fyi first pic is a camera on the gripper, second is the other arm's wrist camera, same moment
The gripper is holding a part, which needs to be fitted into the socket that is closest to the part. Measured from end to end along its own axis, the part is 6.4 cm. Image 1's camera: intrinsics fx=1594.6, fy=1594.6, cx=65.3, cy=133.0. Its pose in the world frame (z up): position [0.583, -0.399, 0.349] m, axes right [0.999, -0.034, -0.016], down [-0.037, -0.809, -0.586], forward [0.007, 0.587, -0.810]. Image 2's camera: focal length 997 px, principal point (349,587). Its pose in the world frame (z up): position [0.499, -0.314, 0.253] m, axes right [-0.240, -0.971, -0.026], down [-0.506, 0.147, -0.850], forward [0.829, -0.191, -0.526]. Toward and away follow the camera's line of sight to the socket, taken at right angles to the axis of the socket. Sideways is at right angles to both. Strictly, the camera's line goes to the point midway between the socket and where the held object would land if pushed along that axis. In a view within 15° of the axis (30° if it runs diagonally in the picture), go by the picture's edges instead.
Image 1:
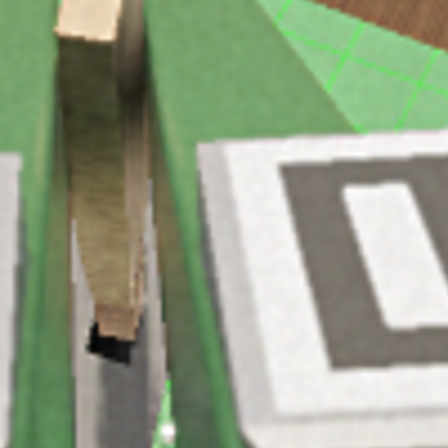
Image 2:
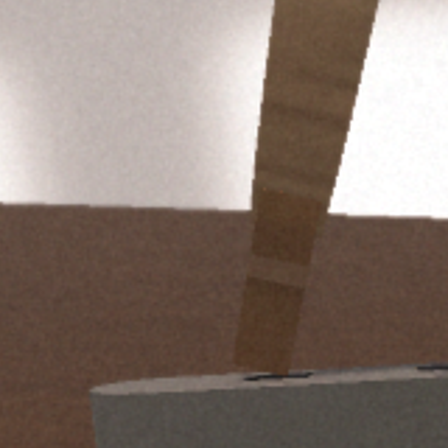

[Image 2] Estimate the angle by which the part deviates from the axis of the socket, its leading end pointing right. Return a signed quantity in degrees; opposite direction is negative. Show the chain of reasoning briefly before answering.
Leading end at (261,365)
20 mm back along its center line: (302,139)
If it were straight, that would be at (242,133)
The difference has a component of 58.0 px right
At about 11.65 px/mm, that's 58.0 / 11.65 = 5.0 mm
Its rear end leans asin(5.0 / 20) = 14° that way, so its leading end points left
Answer: -14

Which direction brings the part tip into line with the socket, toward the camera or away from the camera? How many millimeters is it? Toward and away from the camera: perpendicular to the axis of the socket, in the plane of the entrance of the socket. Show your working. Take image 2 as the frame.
Image 2: leading end at (261,365), socket at (278,376)
Image 1: leading end at (122,310), socket at (114,329)
Let g be the gap along the axis, d the offset away from image 2's camera, and s the offset to the right in image 2
s ≈ -1.5 mm
In image 2 it looks 1.2 mm out along the axis: 1.0 g + 0.09 d = 1.2
In image 1 it looks -0.3 mm across the axis (right is positive): 0.94 d + 0.35 s = -0.3
Solving: g = 1.2 mm, d = 0.2 mm
Answer: 0.2 mm toward

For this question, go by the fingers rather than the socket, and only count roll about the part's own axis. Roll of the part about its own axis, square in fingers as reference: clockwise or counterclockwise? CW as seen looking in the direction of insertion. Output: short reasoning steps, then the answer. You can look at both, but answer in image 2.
Across its leading end, its midline runs from (233,359) to (288,371)
Square in the fingers, that would run from (233,361) to (288,368)
So it's rolled about 14° clockwise
Answer: clockwise

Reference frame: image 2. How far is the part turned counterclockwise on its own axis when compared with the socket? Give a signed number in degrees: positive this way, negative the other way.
3

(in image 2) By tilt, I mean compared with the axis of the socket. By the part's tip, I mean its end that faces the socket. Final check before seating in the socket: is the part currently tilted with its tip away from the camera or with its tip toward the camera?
It is tilted with its tip 15° away from the camera.

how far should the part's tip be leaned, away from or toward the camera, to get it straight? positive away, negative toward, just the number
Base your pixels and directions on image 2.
-15°
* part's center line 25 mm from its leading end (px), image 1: (115,221)
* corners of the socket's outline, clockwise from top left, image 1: (100,295), (142,309), (129,364), (86,350)
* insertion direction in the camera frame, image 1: [-0.23, 0.55, 0.80]
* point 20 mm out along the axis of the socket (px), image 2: (260,146)
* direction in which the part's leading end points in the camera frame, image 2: [-0.22, 0.84, 0.51]
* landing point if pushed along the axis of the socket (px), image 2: (262,377)
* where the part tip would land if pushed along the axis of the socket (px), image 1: (119,316)
